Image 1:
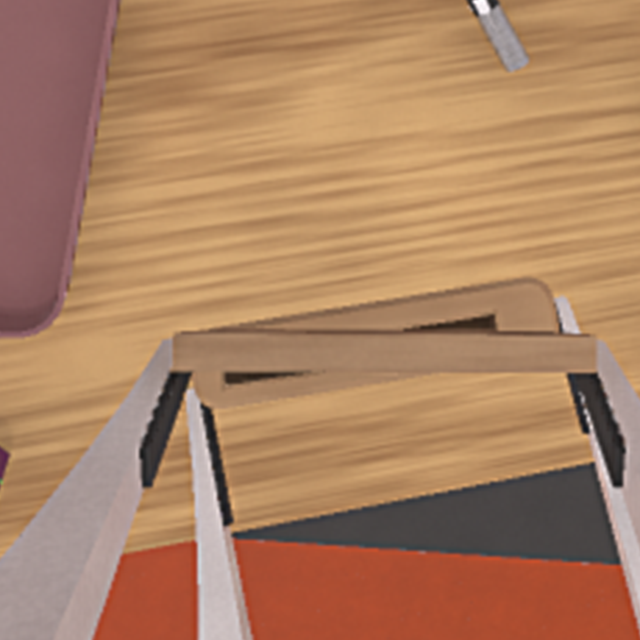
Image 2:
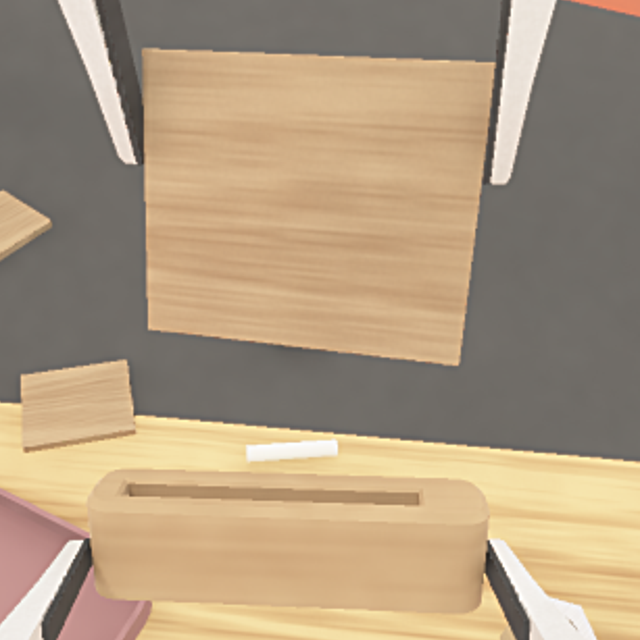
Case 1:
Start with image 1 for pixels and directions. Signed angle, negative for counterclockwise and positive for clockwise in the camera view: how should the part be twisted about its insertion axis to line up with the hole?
-9.5°
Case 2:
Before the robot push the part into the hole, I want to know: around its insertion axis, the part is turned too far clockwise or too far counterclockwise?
Too far clockwise
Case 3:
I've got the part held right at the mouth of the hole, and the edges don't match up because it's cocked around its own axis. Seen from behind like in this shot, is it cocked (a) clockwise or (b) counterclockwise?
a
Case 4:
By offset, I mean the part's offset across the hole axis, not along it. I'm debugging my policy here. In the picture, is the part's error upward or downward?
Upward
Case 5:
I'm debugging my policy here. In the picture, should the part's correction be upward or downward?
Downward
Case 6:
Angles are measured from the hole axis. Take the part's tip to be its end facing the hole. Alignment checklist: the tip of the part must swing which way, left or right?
right
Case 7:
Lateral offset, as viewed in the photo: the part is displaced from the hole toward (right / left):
Right
